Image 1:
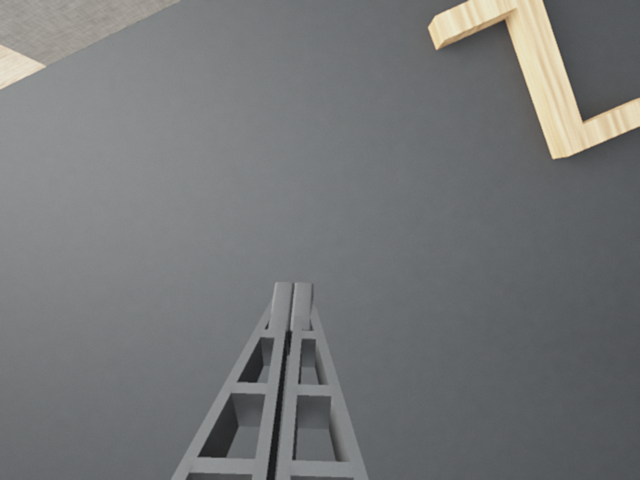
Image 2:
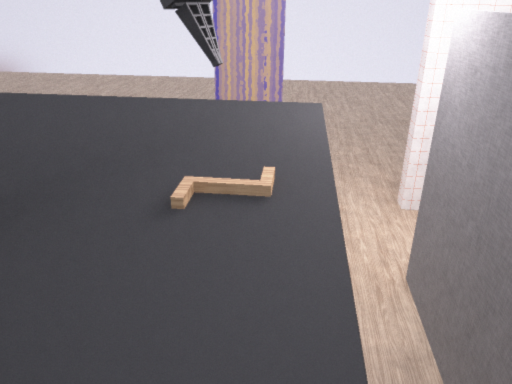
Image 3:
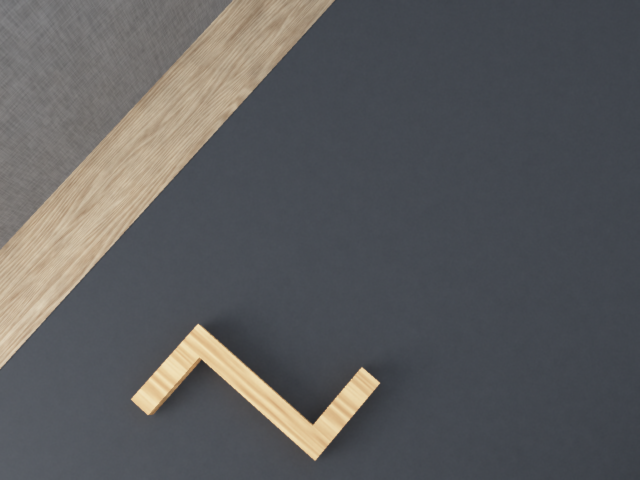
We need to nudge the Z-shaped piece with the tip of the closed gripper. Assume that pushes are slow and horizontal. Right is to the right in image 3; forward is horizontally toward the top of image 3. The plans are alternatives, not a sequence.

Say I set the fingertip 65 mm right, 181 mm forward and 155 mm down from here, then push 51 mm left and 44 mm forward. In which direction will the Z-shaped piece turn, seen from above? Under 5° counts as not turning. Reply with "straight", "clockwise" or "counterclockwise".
clockwise

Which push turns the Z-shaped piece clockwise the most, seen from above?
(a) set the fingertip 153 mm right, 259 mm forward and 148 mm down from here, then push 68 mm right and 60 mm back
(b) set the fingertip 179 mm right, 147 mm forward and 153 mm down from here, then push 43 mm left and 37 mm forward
(a)

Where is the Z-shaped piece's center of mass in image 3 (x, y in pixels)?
[256, 391]

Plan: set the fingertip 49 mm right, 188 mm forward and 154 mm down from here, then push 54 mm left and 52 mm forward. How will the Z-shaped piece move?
It slides, and turns clockwise by about 25° (seen from above).

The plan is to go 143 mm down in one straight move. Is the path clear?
Yes

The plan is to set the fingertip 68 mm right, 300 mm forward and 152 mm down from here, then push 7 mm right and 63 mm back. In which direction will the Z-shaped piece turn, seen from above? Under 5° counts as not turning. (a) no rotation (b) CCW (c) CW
b
